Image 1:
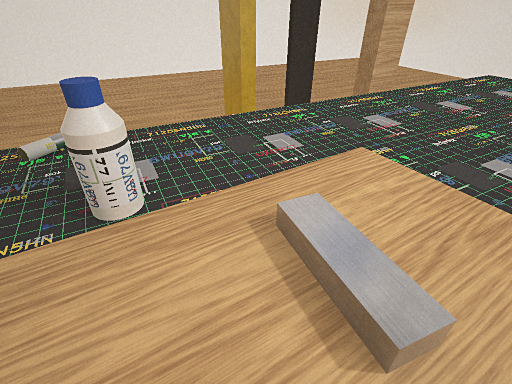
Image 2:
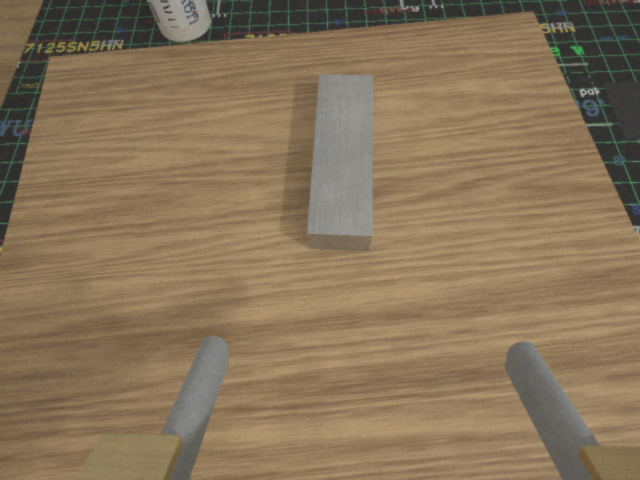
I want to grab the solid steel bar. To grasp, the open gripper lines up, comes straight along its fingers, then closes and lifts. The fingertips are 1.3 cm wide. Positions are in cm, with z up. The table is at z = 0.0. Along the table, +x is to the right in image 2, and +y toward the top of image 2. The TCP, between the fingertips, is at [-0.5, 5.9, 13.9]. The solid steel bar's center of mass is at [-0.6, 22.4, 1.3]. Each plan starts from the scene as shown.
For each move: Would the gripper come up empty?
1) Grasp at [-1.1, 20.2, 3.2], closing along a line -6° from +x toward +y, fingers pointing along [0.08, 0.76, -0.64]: Yes.
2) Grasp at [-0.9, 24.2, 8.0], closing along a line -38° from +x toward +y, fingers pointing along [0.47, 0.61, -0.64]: Yes.
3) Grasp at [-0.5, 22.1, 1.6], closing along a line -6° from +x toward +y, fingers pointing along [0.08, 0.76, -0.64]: No.
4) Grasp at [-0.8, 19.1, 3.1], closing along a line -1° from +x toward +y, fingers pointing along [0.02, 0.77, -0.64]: Yes.
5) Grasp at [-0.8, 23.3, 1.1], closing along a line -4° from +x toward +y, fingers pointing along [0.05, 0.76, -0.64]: No.
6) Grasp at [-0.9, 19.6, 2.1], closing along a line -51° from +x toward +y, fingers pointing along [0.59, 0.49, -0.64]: Yes.
